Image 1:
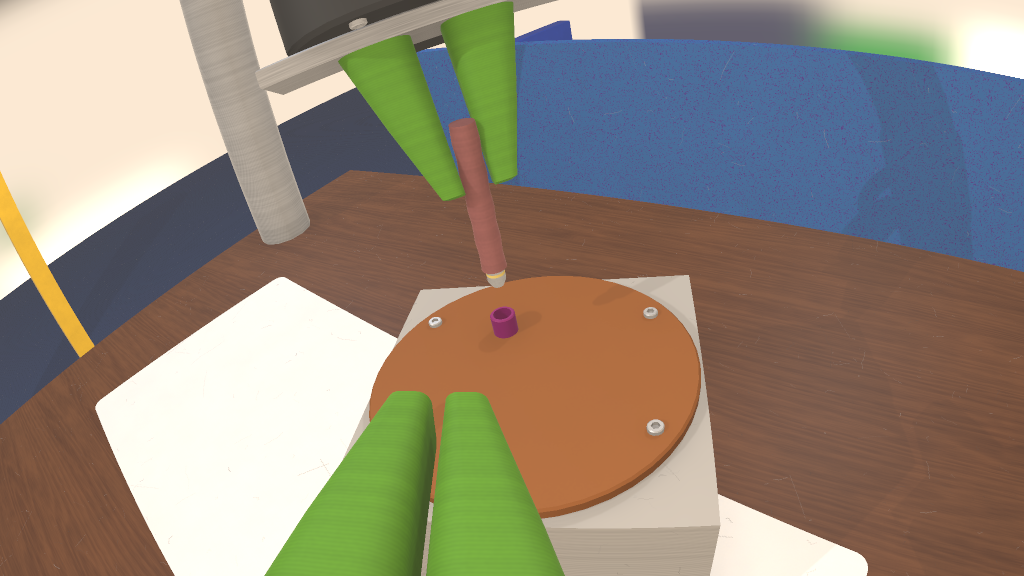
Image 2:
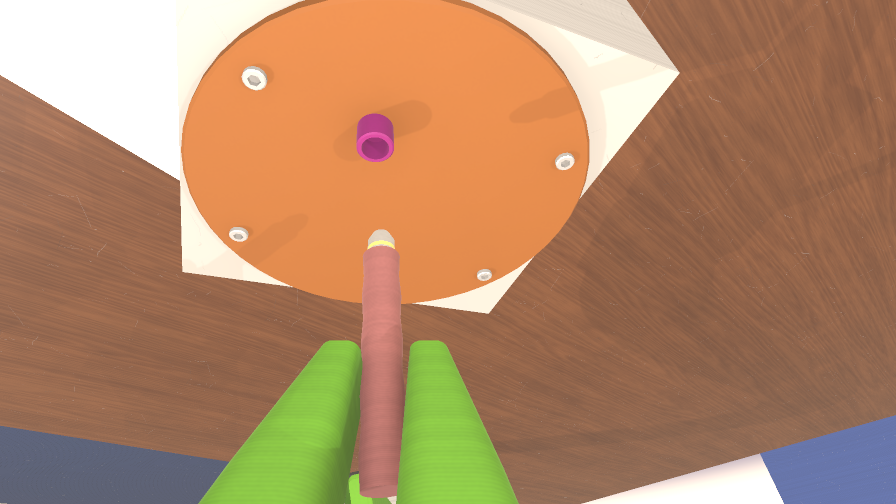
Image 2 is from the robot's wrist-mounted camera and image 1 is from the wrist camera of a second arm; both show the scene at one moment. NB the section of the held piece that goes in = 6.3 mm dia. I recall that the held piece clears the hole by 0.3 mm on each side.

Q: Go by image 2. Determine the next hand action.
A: Move the held piece 1.3 mm left and 10.3 mm toward the camera. Then guide it straight in.

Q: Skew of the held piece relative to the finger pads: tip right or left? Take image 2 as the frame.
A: left

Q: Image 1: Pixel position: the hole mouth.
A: (502, 313)

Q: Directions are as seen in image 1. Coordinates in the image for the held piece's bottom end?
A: (498, 284)

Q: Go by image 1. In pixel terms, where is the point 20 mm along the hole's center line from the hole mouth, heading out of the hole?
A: (491, 268)

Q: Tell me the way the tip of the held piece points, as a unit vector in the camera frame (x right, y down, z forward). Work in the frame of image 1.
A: [0.17, 0.81, 0.56]

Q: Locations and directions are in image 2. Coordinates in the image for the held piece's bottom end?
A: (381, 234)

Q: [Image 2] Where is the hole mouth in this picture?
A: (375, 148)

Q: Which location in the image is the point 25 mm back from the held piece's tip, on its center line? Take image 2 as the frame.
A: (381, 324)

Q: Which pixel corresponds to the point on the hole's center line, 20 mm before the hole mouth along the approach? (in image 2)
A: (375, 205)

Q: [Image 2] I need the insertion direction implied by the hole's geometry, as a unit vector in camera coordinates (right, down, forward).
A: [-0.09, -0.77, 0.63]

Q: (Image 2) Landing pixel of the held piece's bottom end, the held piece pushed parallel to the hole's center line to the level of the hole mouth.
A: (380, 179)

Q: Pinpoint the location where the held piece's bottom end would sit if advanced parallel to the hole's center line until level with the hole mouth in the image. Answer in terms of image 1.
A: (508, 329)

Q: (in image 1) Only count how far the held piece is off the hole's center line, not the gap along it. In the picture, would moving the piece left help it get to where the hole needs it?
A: Yes

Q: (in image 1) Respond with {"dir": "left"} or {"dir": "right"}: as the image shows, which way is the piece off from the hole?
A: {"dir": "right"}
